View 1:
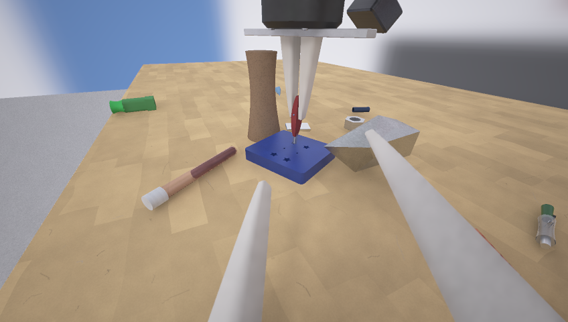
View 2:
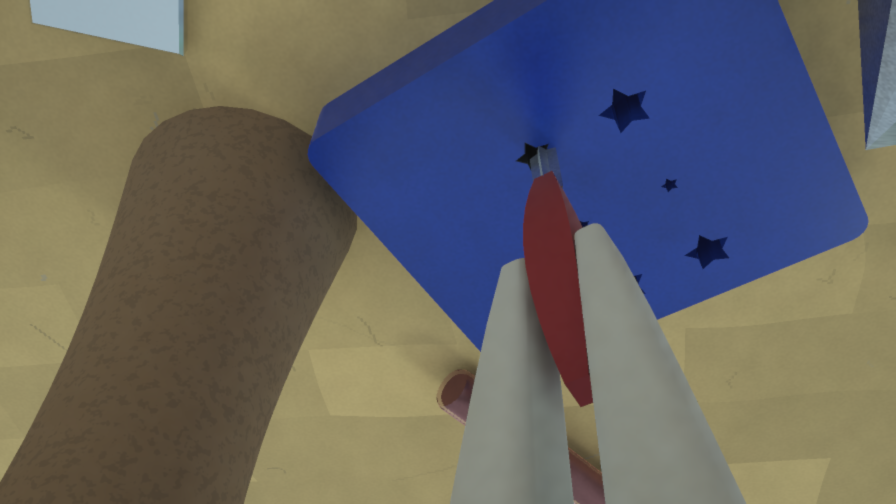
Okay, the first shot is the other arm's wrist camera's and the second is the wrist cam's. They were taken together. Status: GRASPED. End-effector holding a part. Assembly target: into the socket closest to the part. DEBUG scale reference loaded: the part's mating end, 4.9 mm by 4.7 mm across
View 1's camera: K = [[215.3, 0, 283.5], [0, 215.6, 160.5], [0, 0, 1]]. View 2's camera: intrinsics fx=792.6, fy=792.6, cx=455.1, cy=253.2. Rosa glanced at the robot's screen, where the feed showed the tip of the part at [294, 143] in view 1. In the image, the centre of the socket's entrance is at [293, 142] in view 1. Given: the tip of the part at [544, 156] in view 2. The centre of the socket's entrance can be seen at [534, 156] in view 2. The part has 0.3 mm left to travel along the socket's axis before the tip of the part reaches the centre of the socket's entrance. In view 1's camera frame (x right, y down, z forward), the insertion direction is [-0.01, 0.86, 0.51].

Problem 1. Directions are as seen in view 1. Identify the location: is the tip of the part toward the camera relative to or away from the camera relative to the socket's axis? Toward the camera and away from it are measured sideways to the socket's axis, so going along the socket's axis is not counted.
Toward
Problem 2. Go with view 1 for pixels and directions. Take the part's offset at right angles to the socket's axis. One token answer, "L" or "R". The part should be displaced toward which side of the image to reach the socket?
L
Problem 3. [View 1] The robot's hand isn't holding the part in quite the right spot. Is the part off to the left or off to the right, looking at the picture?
It's off to the right.
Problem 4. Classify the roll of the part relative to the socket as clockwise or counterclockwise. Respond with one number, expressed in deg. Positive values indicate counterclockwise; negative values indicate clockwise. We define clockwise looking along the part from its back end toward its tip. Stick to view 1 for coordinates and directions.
-3.8
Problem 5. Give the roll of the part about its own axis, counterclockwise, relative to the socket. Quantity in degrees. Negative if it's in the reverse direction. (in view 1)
-3.8
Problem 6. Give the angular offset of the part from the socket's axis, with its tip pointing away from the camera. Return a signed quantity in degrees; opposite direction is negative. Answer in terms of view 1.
0.9
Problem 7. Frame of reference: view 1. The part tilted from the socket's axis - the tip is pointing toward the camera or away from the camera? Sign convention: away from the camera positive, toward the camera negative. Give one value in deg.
0.9
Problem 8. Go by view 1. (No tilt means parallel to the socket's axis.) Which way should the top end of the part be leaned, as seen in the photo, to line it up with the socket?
Left
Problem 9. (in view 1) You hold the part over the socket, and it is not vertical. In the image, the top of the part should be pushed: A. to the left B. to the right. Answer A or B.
A
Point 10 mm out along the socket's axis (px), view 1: [294, 134]
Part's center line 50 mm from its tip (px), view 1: [298, 99]
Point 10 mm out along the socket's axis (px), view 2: [537, 190]
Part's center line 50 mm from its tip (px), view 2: [580, 368]
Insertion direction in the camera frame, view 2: [0.03, -0.63, 0.77]
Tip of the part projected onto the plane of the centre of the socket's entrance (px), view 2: [544, 155]
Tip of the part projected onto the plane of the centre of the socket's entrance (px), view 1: [294, 143]
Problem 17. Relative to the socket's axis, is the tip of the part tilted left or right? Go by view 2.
Left
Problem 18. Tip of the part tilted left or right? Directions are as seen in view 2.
Left
